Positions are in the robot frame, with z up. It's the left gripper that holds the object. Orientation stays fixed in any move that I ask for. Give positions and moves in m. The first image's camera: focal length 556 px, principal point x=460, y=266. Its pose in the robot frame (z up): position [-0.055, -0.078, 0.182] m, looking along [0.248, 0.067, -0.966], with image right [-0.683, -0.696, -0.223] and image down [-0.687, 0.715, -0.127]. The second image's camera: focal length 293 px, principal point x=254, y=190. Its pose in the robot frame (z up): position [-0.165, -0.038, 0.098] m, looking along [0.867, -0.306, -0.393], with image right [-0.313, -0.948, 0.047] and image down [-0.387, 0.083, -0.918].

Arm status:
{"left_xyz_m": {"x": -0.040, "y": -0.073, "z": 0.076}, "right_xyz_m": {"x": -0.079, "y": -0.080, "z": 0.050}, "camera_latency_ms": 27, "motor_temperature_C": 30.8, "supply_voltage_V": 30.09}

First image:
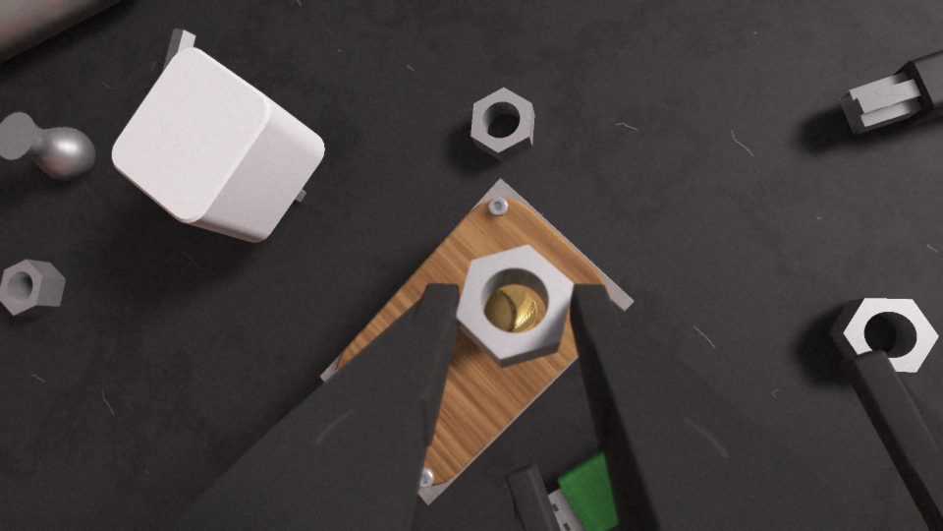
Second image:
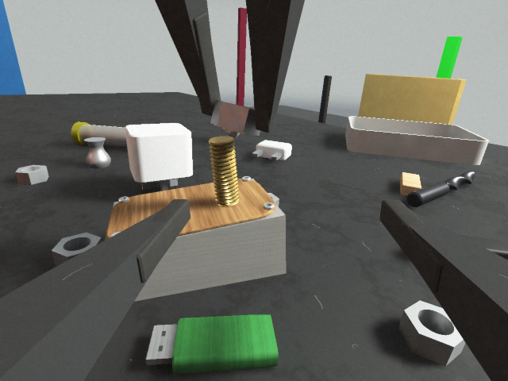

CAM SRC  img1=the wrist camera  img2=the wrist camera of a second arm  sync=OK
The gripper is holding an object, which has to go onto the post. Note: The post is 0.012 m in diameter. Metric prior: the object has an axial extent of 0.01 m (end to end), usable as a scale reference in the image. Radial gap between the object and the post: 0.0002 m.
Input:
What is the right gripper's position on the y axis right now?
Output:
-0.080

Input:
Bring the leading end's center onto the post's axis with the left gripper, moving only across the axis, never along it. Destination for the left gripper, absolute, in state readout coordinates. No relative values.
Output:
{"x": -0.035, "y": -0.068, "z": 0.075}

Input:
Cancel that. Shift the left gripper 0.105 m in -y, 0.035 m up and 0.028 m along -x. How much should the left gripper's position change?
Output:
{"x": -0.028, "y": -0.105, "z": 0.035}

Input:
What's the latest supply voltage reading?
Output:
30.09 V
